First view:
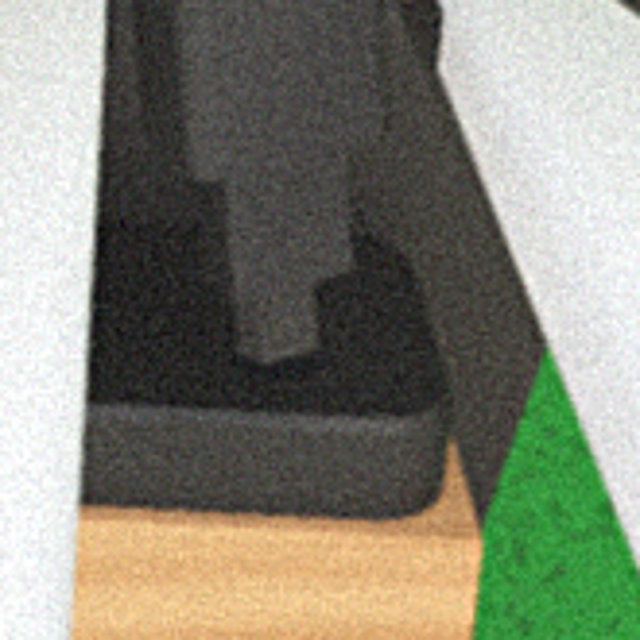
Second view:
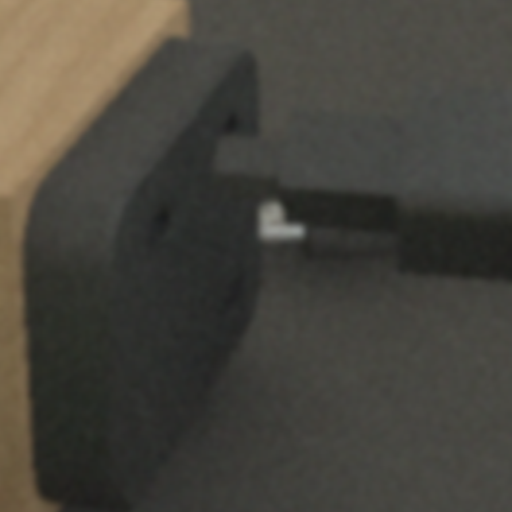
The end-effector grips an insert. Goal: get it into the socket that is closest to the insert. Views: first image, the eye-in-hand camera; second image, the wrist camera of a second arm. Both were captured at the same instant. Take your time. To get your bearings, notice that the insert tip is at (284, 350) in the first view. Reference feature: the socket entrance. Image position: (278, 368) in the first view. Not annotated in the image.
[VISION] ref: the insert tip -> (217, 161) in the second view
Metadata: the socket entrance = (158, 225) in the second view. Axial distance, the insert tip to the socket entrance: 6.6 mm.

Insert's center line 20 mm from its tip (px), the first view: (267, 133)
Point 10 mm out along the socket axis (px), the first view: (285, 269)
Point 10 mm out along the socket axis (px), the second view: (247, 236)
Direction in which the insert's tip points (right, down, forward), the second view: [-0.98, -0.06, 0.20]
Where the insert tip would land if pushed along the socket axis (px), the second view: (157, 154)
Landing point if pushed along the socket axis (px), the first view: (279, 417)
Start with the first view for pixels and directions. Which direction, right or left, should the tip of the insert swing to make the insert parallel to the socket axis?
Left
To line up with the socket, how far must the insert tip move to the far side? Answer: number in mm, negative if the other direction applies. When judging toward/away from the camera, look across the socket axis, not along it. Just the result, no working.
8.1
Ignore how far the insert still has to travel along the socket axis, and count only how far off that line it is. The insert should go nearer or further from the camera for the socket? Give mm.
Further, 8.1 mm.
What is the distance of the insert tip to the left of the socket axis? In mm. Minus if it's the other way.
-0.4
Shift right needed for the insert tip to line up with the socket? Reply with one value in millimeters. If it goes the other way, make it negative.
-0.4
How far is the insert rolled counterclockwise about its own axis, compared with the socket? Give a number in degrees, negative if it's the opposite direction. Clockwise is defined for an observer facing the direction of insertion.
24
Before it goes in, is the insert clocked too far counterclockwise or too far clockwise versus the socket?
counterclockwise
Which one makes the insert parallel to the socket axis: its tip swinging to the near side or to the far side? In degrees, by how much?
1° to the far side
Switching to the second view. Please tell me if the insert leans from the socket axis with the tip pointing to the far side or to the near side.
Near side
